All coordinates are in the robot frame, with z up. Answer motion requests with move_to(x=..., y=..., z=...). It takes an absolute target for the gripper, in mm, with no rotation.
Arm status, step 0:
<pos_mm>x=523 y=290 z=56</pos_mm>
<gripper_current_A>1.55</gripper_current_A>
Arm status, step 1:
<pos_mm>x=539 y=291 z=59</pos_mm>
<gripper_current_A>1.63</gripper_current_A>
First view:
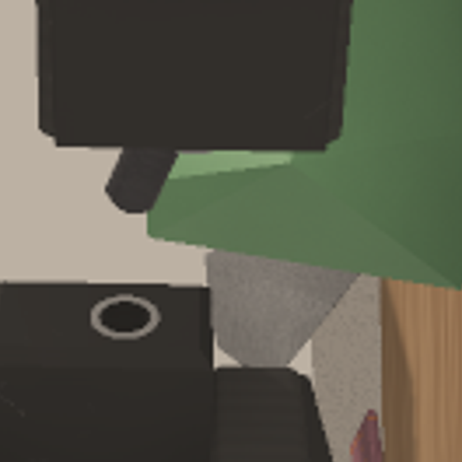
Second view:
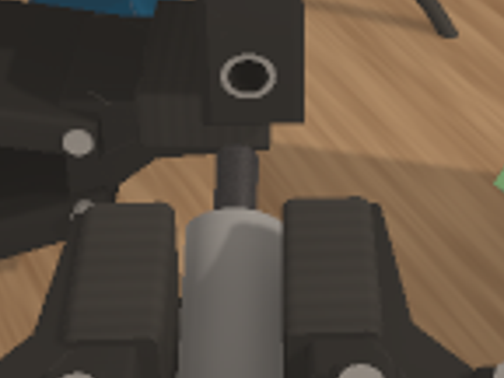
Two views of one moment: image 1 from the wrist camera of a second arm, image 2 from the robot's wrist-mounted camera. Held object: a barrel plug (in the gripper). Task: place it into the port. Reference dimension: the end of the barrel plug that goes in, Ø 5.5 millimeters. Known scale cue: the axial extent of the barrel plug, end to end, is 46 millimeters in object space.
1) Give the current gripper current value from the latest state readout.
1.63 A
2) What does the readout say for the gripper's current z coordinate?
59
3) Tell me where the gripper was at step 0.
x=523 y=290 z=56
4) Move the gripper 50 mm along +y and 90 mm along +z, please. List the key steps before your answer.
Now at x=539 y=291 z=59
Move by x=0 y=50 z=90
x: 539 + 0 = 539
y: 291 + 50 = 341
z: 59 + 90 = 149
So: move_to(x=539, y=341, z=149)
